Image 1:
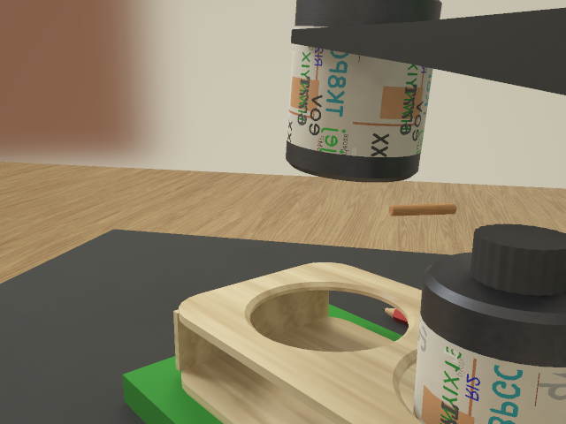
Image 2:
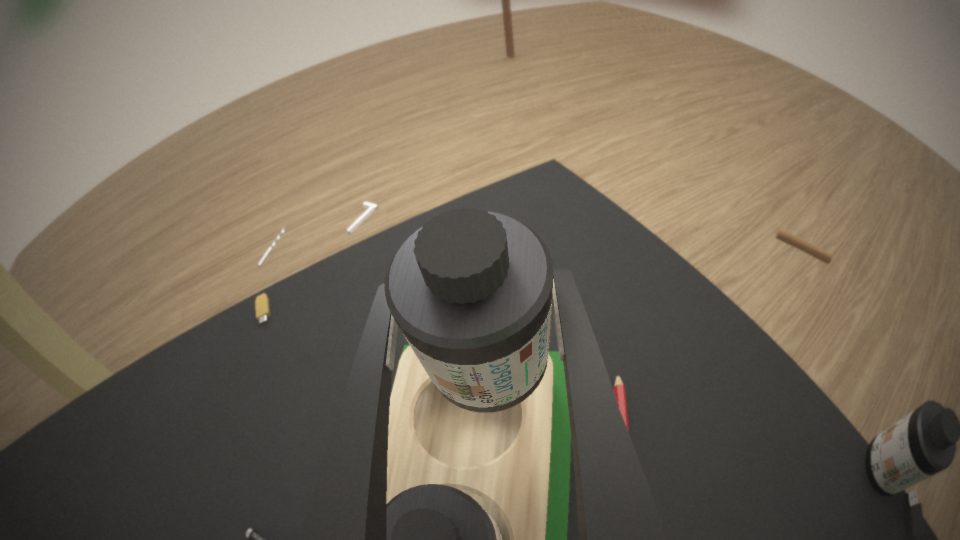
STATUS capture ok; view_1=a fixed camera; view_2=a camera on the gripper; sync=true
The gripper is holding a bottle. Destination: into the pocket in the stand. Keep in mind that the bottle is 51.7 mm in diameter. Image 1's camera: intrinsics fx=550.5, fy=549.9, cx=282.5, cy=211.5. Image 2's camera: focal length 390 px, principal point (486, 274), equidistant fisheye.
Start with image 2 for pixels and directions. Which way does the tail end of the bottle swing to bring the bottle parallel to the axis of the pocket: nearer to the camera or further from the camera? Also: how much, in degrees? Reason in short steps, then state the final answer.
Lower end at (487, 357)
50 mm back along its center line: (472, 292)
If it were straight, that would be at (472, 282)
The difference has a component of 9.5 px nearer to the camera
At about 2.33 px/mm, that's 9.5 / 2.33 = 4.1 mm
Its tail end leans asin(4.1 / 50) = 5° that way, so its lower end points further from the camera
Answer: 5° further
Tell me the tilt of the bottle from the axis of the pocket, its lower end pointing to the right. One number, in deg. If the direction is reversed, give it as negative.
1
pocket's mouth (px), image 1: (328, 311)
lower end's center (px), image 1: (350, 167)
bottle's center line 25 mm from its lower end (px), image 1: (357, 103)
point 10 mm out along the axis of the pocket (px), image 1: (329, 287)
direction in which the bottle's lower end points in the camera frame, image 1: [-0.07, 0.95, 0.29]
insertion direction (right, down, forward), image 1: [-0.01, 0.97, 0.23]
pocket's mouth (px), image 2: (466, 413)
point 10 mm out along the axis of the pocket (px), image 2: (463, 406)
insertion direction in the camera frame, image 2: [0.10, 0.66, 0.74]
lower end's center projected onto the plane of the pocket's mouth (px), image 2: (497, 404)
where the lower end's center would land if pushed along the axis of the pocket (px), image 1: (346, 296)
